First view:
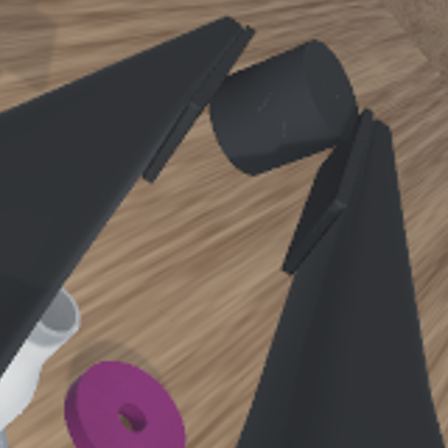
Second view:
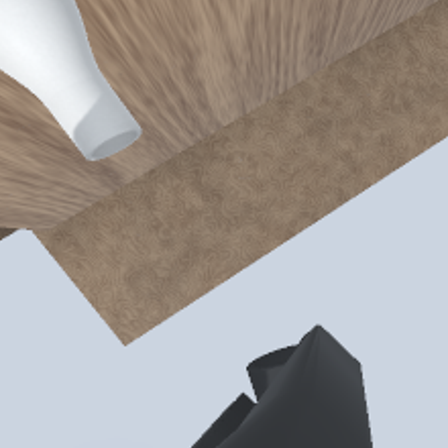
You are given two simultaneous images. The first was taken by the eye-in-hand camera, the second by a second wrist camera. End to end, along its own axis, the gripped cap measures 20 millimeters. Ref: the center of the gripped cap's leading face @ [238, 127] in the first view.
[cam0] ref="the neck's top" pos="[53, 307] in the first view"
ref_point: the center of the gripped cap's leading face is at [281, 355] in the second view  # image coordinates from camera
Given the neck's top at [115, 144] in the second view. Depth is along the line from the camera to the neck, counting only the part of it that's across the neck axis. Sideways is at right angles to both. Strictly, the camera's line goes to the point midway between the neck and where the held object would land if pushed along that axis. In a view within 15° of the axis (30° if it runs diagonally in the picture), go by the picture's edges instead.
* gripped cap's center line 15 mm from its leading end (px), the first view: [309, 99]
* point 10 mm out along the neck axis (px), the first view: [77, 285]
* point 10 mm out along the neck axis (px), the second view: [143, 182]
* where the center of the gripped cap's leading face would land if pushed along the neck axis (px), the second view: [124, 144]
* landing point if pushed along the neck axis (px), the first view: [59, 296]
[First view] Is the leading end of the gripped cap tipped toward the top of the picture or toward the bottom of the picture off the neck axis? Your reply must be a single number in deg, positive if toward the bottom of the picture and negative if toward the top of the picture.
-19
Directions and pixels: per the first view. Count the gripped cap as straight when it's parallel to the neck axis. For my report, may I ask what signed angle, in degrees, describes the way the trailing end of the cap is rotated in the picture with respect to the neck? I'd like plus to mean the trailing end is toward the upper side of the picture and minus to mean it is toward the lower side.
-19°
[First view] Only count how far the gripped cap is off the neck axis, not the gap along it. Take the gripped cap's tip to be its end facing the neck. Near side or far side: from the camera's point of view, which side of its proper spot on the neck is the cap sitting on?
Far side
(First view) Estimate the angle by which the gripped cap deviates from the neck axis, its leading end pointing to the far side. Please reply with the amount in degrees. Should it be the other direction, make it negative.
0
